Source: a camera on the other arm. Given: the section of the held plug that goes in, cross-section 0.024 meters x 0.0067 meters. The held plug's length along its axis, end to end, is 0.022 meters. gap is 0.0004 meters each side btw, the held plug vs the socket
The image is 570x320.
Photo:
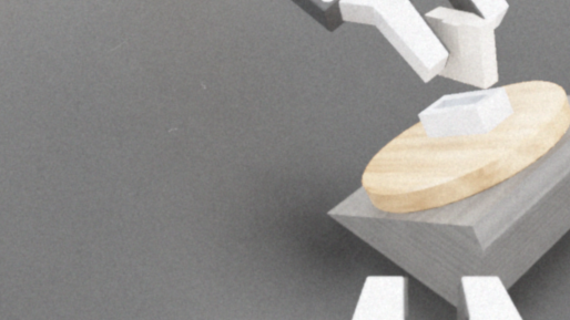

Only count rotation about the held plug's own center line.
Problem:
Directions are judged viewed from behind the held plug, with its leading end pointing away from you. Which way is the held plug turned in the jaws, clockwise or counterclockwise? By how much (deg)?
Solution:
counterclockwise, 19°
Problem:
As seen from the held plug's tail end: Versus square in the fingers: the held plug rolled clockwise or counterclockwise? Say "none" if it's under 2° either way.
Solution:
counterclockwise
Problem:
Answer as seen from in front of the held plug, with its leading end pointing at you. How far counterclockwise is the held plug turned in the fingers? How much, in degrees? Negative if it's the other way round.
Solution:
-19
